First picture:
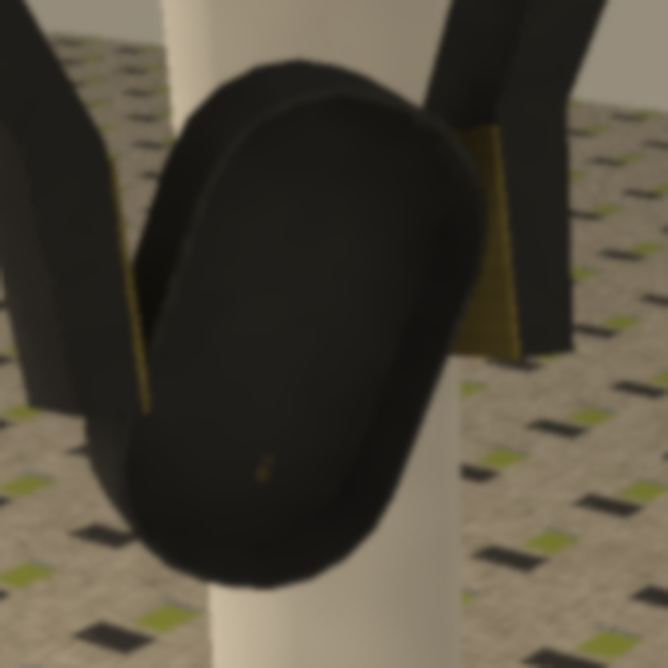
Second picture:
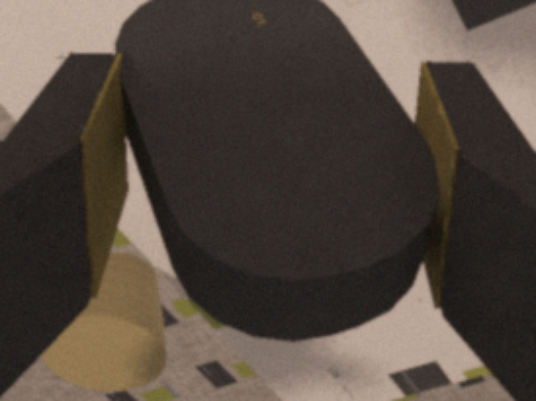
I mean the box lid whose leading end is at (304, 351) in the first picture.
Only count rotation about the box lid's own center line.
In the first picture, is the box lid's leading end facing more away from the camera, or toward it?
toward
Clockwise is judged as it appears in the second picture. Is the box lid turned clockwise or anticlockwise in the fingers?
anticlockwise
